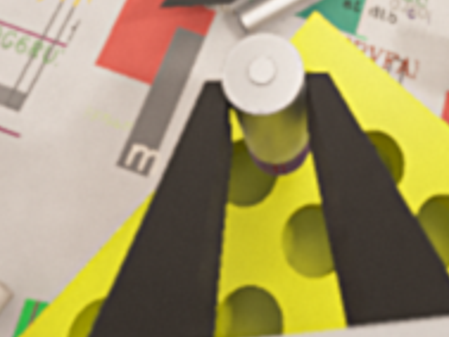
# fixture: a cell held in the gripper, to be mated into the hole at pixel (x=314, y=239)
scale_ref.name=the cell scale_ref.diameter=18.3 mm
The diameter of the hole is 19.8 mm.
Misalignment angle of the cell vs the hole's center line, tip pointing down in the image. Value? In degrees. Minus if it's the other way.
5

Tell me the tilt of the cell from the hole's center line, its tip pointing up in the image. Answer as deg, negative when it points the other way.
-5

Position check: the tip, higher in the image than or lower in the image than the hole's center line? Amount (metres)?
higher, 0.025 m

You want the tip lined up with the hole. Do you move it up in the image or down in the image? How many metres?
down, 0.025 m

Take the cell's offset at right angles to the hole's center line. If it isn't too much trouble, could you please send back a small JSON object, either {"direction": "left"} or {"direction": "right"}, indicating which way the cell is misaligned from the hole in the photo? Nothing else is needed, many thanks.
{"direction": "left"}

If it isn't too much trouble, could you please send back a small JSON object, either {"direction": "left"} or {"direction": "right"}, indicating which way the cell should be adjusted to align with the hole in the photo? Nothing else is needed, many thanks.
{"direction": "right"}
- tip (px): (280, 143)
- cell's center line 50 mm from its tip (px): (267, 92)
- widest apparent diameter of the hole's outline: 76 px
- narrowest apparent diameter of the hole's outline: 67 px

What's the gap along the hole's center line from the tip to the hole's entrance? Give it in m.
Hard to tell from nearly end-on: about 0.003 to 0.027 m. A side view would settle it.
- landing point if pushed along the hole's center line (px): (280, 148)
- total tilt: 6 deg
